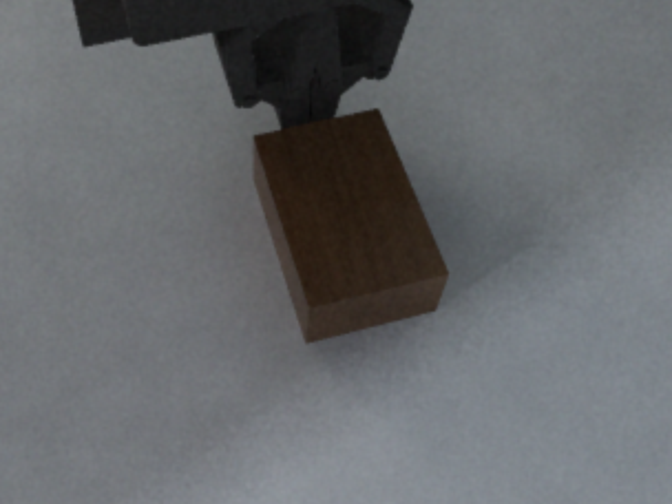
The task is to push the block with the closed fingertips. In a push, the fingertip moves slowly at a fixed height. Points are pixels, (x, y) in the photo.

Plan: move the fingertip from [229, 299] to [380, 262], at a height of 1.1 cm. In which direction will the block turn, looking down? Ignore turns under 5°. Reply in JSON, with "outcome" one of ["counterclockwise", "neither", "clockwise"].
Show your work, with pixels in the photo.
In the photo, it goes mostly right.
The center of mass is at [343, 222].
The push's line passes below the center of mass.
Pushing right, below the center of mass, turns it counterclockwise.
Answer: {"outcome": "counterclockwise"}
